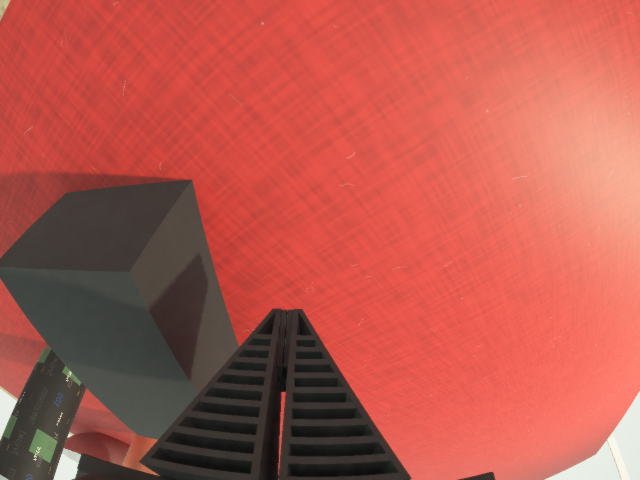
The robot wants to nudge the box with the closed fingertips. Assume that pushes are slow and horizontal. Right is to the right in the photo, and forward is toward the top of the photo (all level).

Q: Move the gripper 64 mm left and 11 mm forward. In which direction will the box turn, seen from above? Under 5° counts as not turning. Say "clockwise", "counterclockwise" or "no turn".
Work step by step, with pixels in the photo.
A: The push goes from (288, 323) to (128, 297).
In the photo, it goes mostly left.
The center of mass is at (150, 343). Projected to the push's height, it's at (144, 358).
The push's line passes above the center of mass.
Pushing left, above the center of mass, turns it counterclockwise.
Answer: counterclockwise

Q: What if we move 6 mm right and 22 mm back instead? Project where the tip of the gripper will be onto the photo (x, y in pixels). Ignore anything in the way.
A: (307, 356)

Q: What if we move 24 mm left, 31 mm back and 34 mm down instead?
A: (250, 311)

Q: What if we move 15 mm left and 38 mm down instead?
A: (261, 260)

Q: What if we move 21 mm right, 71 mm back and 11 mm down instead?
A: (336, 386)

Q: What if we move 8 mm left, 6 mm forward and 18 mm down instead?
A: (271, 280)

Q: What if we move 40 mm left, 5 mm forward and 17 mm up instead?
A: (173, 346)
